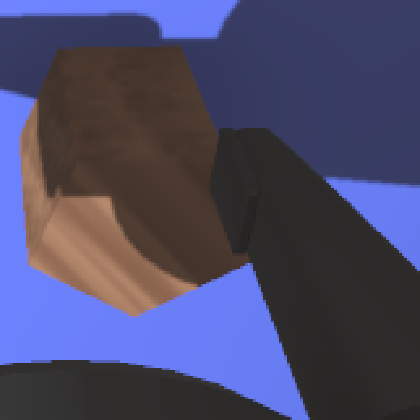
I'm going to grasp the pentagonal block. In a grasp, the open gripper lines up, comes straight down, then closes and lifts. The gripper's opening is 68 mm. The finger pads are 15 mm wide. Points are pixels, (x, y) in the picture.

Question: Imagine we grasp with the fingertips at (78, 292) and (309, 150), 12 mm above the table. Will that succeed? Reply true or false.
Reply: false
